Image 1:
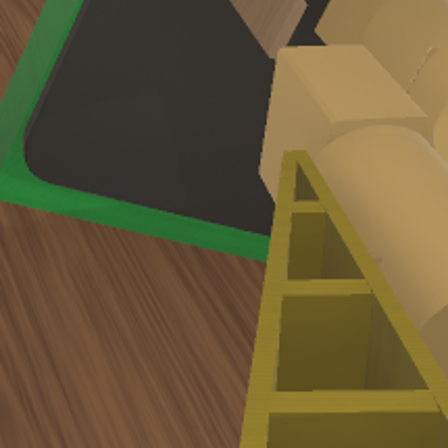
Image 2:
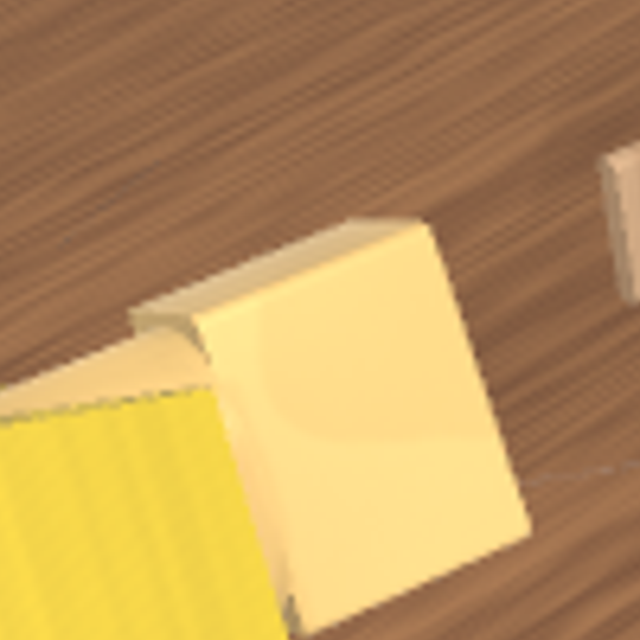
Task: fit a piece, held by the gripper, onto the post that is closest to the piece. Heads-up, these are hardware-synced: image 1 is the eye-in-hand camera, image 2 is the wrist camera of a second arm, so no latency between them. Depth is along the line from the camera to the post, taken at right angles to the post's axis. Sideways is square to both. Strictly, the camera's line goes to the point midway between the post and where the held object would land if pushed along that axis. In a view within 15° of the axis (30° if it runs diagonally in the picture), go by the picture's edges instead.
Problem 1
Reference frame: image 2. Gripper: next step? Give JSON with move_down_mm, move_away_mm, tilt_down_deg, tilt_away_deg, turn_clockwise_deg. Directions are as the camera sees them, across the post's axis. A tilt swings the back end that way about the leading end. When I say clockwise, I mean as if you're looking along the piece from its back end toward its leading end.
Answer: {"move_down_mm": -3.7, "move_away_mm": -2.6, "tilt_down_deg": 0, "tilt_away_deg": 0, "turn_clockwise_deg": 19}
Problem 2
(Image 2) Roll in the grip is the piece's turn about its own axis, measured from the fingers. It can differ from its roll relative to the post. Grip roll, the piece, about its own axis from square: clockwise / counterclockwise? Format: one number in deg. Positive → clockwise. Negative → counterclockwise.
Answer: 4.1
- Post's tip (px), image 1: [287, 30]
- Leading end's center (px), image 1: [310, 110]
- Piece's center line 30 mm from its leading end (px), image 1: [441, 297]
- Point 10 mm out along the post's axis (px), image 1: [317, 69]
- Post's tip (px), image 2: [617, 232]
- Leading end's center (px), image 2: [442, 374]
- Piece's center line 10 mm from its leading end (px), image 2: [294, 437]
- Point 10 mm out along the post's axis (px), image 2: [475, 291]
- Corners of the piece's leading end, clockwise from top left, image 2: [351, 217], [430, 220], [537, 536], [453, 516]
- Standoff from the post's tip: 12.9 mm
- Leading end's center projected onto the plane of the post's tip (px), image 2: [625, 295]
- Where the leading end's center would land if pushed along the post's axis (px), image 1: [271, 55]
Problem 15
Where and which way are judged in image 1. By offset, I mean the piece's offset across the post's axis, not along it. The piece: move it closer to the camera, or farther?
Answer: Closer
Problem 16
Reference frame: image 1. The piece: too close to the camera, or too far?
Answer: Too far
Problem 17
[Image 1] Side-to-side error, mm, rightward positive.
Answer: -4.0 mm
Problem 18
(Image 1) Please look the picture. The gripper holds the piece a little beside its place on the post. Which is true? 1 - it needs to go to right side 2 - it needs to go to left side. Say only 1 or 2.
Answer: 1
